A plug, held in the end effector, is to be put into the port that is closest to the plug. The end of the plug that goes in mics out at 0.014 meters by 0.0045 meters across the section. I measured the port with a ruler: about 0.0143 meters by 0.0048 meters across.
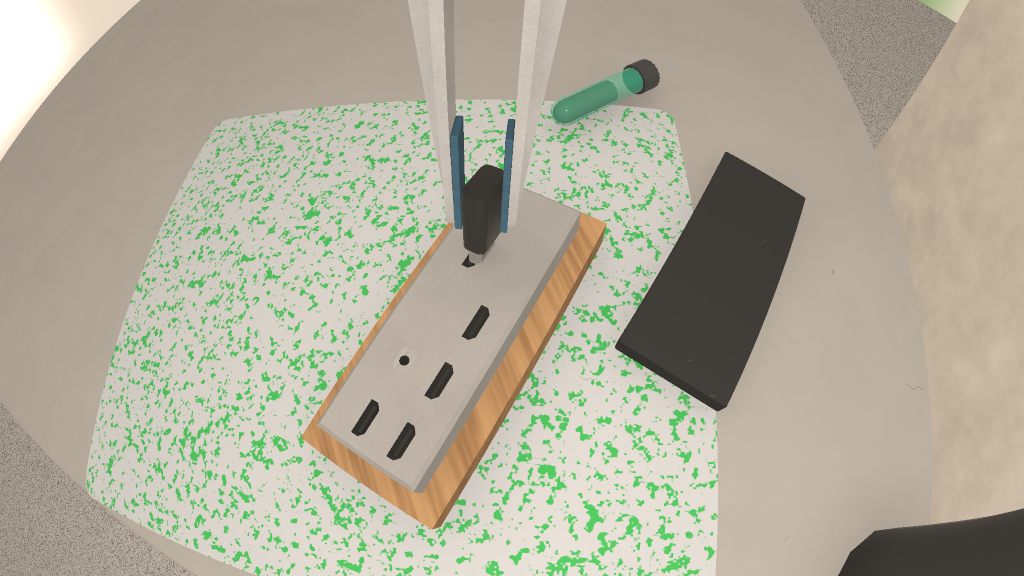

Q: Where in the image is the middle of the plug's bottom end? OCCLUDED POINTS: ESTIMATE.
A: (483, 251)
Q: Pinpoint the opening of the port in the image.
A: (476, 253)
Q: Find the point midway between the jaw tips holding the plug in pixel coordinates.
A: (482, 219)
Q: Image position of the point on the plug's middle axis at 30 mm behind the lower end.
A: (483, 197)
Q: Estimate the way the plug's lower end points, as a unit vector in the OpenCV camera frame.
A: [-0.06, 0.55, 0.83]
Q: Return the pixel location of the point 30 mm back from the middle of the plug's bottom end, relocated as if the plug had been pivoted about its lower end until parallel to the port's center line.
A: (475, 205)
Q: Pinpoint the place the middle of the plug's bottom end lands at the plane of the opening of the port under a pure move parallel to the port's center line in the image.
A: (483, 254)
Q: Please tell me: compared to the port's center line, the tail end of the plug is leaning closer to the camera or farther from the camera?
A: Farther
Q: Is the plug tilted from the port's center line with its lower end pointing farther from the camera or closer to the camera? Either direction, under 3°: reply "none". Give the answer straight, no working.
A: Closer
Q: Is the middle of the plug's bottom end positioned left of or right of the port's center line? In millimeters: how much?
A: Right, 2.9 mm
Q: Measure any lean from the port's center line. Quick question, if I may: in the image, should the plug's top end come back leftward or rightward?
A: It should come back 6° leftward.
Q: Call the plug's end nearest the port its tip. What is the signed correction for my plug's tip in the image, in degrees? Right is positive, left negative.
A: 6°
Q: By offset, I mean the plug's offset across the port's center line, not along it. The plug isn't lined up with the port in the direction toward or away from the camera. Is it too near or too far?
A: Too near
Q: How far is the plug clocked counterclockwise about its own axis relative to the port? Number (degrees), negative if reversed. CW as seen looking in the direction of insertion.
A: 2
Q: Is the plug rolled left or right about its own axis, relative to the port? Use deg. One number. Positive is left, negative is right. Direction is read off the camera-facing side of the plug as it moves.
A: -2
